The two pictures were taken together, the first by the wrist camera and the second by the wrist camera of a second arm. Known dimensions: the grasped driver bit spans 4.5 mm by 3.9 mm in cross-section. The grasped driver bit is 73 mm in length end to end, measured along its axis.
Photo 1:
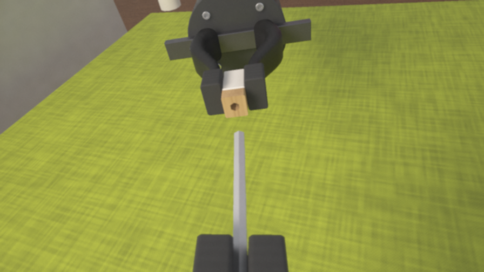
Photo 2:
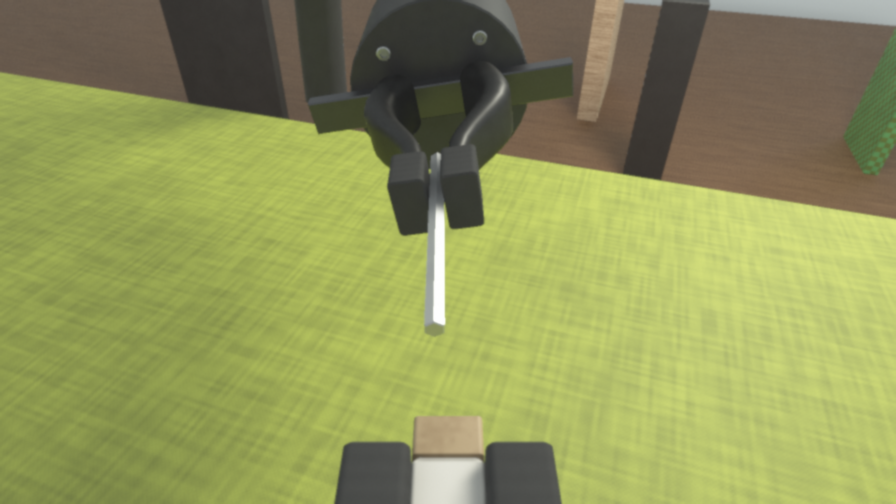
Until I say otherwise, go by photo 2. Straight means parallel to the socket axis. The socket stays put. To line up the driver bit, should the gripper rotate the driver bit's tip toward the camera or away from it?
Rotate the tip 3° away from the camera.
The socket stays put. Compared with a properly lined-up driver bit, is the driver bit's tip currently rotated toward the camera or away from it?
The tip is rotated 3° toward the camera.
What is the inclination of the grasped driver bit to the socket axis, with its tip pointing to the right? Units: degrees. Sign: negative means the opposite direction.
0
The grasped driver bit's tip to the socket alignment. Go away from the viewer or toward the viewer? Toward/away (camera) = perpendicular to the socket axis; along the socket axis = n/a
away
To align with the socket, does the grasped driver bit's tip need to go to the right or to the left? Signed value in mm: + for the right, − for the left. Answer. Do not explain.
2.7
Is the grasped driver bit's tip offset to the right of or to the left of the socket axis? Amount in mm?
2.7 mm left
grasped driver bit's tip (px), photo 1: (239, 134)
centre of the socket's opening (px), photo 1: (234, 106)
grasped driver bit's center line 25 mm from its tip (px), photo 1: (239, 184)
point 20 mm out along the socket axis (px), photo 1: (233, 134)
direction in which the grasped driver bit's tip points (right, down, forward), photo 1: [-0.01, -0.69, 0.72]
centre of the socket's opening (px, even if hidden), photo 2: (447, 436)
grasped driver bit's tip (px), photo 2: (434, 329)
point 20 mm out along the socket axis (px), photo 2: (447, 343)
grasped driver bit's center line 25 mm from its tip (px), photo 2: (435, 253)
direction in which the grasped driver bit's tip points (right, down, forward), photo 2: [0.01, 0.60, -0.80]
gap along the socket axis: 22.1 mm
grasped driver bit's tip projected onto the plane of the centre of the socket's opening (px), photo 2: (431, 430)
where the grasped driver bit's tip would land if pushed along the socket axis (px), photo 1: (240, 103)
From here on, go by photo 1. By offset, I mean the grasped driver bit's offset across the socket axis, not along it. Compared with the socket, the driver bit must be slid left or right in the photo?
Left
